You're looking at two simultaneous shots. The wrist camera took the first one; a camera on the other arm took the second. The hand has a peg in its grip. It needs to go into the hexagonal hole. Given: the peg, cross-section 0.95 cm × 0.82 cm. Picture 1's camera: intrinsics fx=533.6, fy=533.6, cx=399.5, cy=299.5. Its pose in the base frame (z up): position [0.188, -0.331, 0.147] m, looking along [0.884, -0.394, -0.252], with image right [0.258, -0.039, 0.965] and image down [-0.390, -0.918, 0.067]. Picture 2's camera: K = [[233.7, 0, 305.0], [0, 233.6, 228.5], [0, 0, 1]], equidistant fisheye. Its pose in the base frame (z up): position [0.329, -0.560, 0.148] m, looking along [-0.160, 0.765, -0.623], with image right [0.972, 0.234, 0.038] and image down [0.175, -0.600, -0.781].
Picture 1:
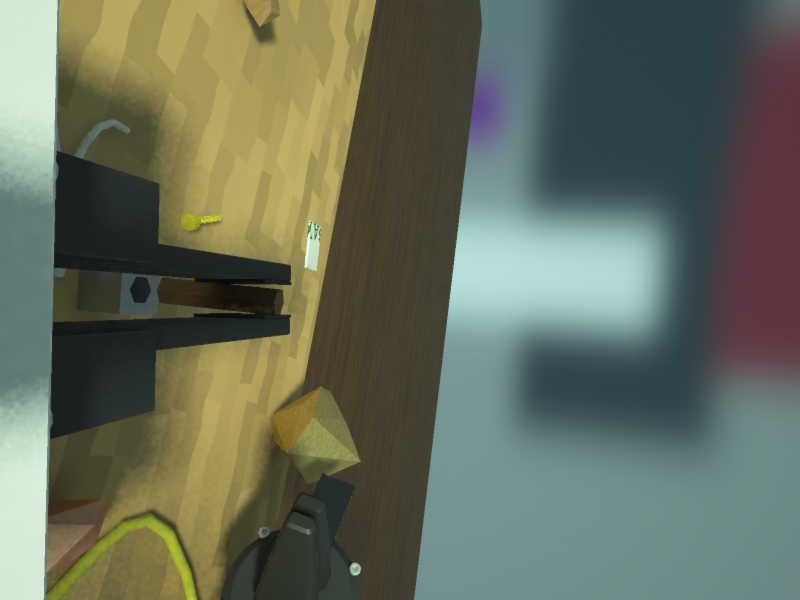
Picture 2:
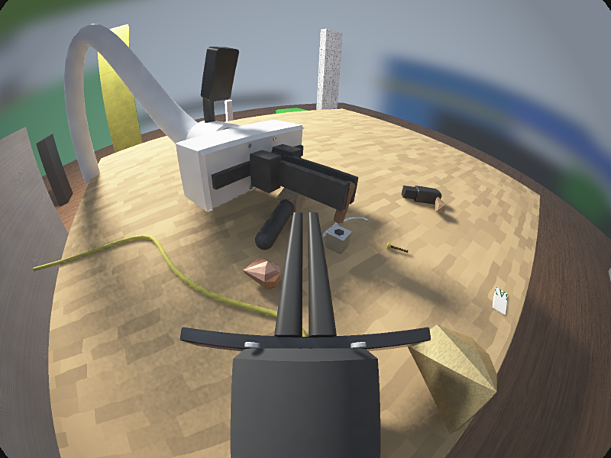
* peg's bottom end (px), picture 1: (164, 290)
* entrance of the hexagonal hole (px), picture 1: (140, 290)
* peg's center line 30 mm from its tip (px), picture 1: (253, 299)
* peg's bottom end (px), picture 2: (338, 220)
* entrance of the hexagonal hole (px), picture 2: (339, 232)
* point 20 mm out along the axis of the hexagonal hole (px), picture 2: (342, 214)
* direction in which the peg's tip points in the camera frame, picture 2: [-0.14, 0.69, 0.71]
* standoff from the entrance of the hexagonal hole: 11.8 mm
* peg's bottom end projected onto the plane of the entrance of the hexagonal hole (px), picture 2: (336, 230)
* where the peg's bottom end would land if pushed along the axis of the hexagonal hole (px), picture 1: (134, 288)

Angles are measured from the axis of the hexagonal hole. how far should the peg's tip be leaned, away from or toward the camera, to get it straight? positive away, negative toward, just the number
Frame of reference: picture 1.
+9.0°

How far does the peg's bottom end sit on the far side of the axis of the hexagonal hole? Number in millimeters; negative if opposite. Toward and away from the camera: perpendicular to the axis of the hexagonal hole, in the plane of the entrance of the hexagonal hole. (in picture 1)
-3.0

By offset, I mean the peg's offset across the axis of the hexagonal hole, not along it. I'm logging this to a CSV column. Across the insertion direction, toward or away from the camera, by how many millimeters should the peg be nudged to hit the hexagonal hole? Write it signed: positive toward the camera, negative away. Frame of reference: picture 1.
-3.0

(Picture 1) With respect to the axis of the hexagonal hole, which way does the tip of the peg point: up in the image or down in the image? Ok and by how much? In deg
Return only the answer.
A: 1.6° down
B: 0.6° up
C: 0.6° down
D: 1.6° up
D

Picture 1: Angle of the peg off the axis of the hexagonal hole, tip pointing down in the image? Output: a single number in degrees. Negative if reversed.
-1.6

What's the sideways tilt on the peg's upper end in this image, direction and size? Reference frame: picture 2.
Right, 7.3°

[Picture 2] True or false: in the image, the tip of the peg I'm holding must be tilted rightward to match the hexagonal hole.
True
